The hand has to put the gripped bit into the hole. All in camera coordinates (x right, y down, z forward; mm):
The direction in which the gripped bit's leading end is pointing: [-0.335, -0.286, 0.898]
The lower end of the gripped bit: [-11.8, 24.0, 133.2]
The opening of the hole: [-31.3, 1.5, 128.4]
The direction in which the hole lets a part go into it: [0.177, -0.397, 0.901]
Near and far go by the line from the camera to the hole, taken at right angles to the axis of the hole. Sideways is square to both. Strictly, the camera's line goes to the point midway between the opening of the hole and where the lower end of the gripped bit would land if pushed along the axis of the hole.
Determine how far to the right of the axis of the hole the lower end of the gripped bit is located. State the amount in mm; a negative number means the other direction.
+29

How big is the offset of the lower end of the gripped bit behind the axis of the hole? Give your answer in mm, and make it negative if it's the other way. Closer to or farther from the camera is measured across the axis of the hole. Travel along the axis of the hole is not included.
+8

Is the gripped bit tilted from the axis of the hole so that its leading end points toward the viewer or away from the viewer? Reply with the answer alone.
Away

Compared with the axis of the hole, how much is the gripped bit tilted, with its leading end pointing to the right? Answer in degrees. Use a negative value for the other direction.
-21.3
